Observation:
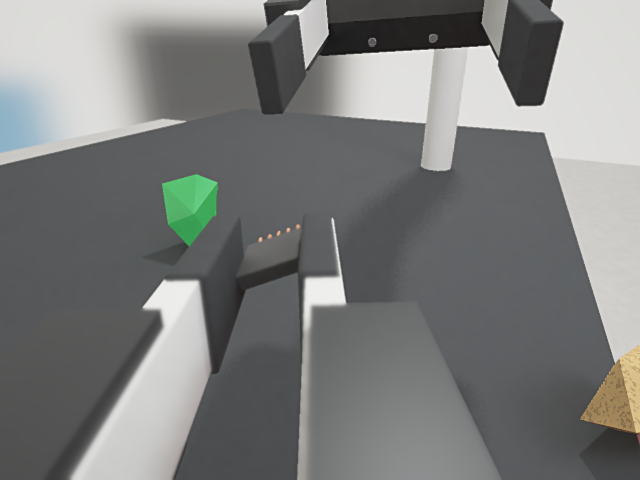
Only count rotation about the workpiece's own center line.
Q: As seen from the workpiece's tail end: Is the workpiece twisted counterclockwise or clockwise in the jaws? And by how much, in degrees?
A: Counterclockwise, 19°
